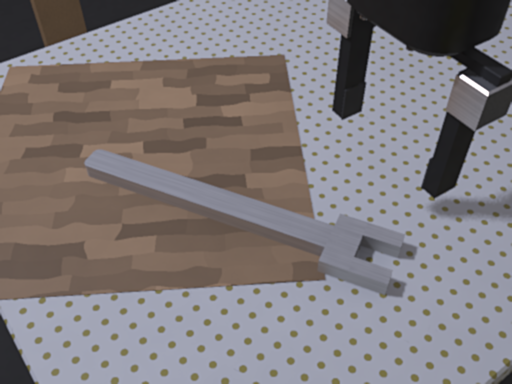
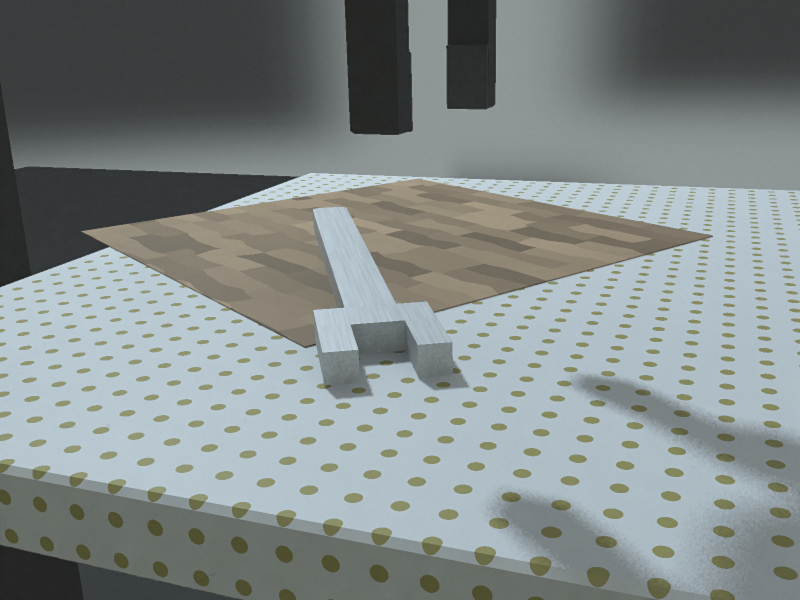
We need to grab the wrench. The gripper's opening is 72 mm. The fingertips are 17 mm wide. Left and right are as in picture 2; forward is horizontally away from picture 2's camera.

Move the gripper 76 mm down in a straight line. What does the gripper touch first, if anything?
Nothing
